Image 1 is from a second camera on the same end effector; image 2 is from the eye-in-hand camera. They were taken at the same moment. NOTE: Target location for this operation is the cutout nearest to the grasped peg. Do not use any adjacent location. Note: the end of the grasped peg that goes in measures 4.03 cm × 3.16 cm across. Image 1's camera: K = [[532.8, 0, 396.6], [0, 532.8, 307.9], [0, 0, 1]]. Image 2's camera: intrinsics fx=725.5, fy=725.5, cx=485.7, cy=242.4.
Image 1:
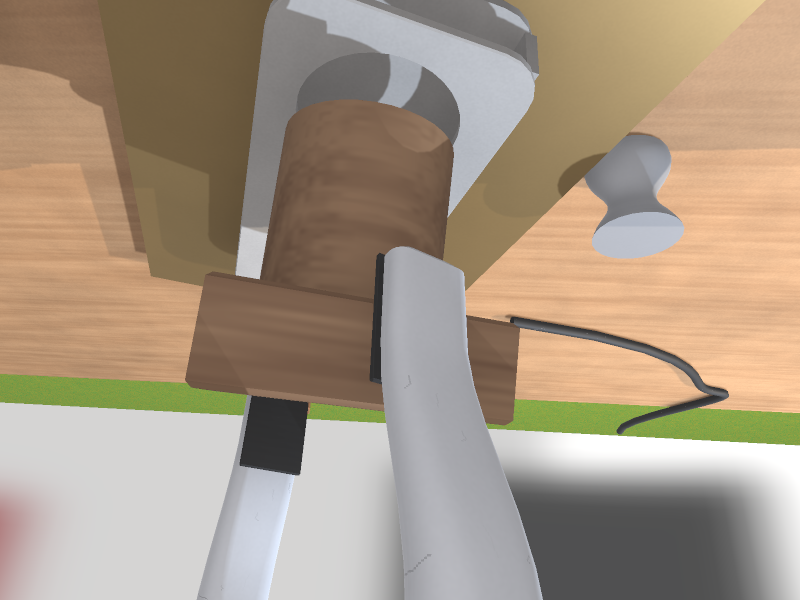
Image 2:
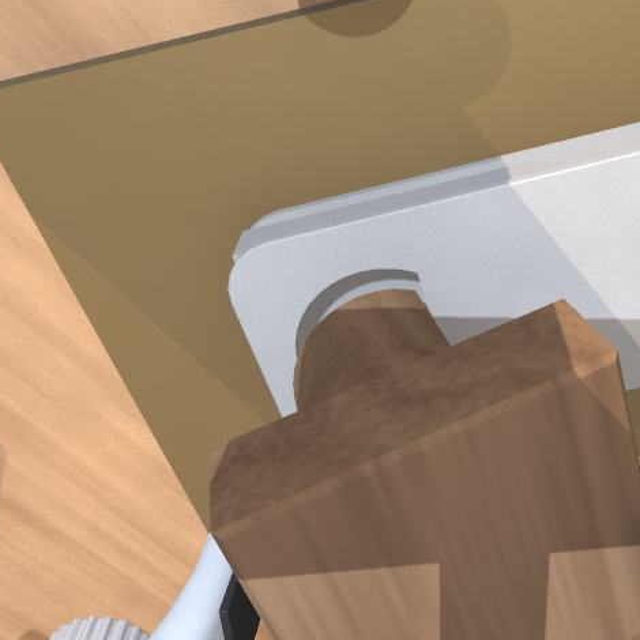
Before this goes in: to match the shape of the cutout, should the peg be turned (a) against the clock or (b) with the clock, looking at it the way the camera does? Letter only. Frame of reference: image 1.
b
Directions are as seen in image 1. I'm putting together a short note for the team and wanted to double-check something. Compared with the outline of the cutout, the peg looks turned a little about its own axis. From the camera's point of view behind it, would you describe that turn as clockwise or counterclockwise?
Counterclockwise
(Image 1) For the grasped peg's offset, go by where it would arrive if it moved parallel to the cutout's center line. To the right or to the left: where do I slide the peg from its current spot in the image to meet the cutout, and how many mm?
To the right, 1.2 mm
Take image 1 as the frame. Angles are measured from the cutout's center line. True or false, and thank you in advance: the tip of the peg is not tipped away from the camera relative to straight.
True
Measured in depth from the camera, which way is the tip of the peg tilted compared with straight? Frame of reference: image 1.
Toward the camera
